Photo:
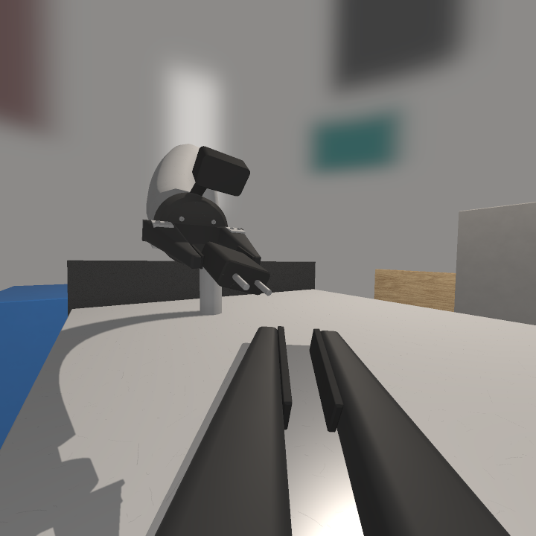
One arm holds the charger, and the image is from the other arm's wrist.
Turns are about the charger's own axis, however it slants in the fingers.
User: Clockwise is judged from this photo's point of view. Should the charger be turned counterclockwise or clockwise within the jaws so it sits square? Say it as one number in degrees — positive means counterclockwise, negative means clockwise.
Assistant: 16

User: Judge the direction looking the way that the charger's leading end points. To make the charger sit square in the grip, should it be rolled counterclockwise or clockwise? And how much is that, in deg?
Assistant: clockwise, 16°

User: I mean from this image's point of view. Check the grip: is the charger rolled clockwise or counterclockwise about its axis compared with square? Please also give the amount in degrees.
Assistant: clockwise, 16°
